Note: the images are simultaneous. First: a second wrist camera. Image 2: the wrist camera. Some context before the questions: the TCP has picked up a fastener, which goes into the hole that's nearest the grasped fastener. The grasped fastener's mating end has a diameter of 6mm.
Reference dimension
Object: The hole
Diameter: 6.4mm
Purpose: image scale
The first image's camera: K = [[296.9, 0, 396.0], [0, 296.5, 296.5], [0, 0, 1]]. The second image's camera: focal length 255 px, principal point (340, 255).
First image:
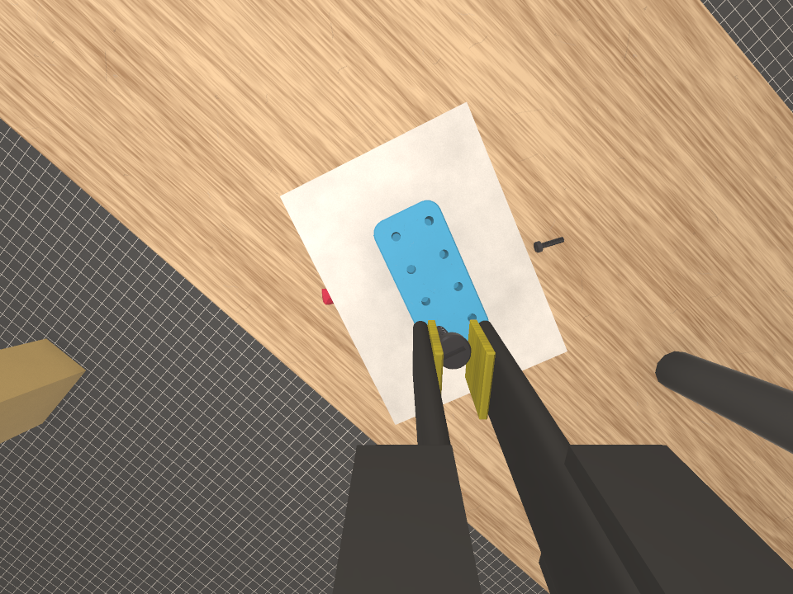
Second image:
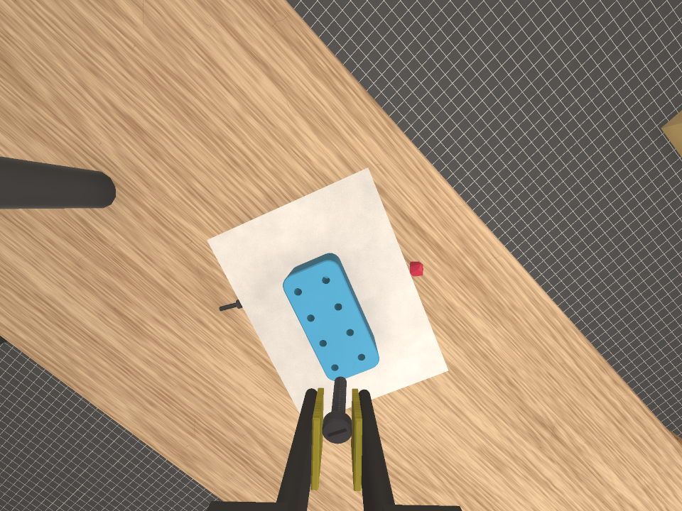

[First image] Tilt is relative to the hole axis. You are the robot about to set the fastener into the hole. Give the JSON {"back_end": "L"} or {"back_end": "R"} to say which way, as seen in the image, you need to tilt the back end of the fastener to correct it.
{"back_end": "L"}
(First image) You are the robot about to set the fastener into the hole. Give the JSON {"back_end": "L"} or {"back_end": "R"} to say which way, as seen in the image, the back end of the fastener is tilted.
{"back_end": "R"}
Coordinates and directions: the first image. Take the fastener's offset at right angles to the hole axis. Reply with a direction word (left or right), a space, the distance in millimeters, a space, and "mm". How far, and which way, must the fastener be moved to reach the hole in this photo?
right 2.3 mm
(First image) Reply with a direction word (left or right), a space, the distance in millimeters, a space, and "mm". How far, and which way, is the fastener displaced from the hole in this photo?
left 2.3 mm
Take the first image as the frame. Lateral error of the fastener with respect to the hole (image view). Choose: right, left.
Left
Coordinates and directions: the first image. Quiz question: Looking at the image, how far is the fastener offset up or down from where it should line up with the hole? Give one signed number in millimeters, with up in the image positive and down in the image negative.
+1.4 mm
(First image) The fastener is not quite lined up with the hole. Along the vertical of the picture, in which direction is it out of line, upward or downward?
Upward
